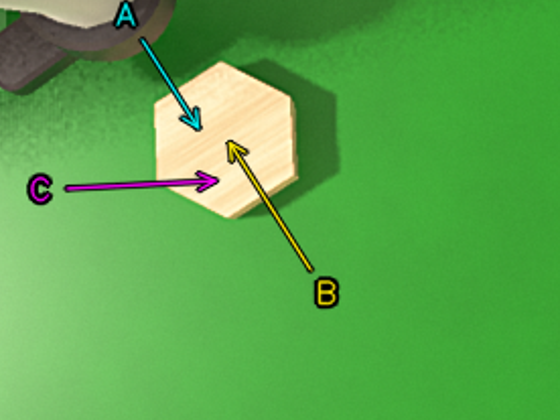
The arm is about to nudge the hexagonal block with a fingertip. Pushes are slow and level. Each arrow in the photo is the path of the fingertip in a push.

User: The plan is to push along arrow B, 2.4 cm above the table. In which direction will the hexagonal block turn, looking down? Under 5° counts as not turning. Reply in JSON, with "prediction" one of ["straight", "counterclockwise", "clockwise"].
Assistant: {"prediction": "straight"}

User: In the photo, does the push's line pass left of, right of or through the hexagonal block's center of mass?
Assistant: Through it

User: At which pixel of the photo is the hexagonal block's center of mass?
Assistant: (227, 141)

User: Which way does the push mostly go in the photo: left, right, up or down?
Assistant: up
